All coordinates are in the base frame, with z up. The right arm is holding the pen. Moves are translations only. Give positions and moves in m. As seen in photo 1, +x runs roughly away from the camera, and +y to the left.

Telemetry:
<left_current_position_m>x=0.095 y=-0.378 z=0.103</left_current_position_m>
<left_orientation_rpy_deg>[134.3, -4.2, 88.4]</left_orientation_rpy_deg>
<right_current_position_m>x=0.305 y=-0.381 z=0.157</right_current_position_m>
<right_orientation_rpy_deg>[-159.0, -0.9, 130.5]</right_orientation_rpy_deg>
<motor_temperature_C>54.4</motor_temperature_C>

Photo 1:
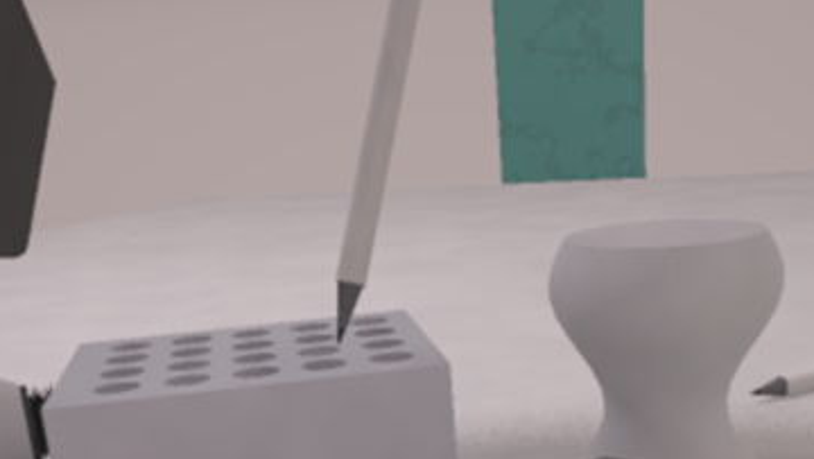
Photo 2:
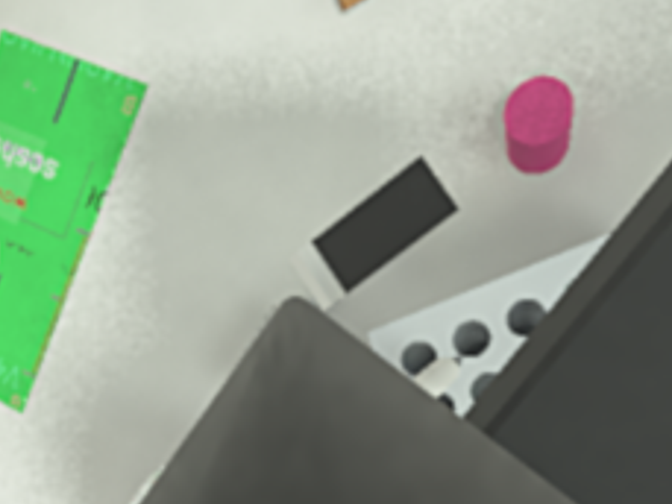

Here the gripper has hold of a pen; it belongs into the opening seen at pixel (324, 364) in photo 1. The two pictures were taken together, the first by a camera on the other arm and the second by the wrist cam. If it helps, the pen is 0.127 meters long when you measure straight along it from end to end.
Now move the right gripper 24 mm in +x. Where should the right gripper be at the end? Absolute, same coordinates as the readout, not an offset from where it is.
x=0.329 y=-0.381 z=0.157
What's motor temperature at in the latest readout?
54.4 C
